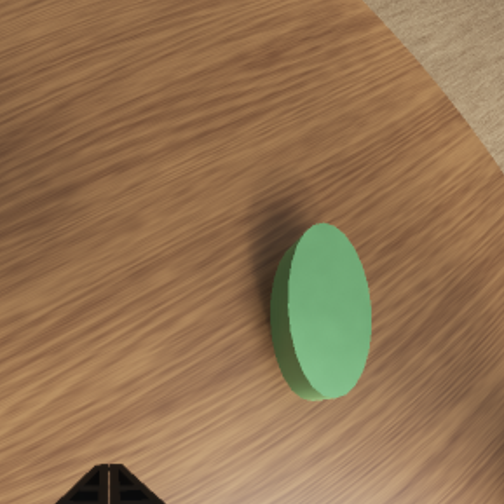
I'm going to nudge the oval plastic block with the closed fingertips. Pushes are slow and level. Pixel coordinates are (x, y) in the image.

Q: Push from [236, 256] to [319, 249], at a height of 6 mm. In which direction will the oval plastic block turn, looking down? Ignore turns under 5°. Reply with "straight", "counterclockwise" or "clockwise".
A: clockwise
